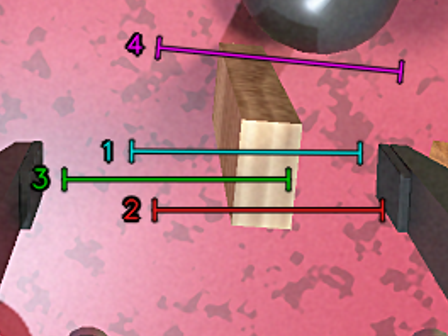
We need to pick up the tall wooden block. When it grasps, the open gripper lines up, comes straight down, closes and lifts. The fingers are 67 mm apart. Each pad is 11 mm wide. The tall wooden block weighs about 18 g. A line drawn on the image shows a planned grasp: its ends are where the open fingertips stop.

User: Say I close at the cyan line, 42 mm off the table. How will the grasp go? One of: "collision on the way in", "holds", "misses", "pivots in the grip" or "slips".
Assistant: holds
